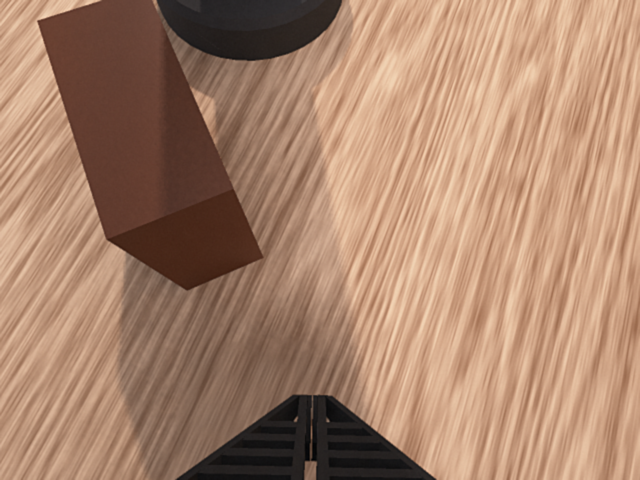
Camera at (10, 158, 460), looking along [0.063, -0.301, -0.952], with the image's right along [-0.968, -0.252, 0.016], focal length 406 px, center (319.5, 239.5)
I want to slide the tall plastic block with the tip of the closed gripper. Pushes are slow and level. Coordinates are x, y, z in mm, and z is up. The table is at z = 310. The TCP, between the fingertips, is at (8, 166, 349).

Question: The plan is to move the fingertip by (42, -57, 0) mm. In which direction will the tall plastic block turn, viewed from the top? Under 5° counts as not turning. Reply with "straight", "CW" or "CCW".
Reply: CCW
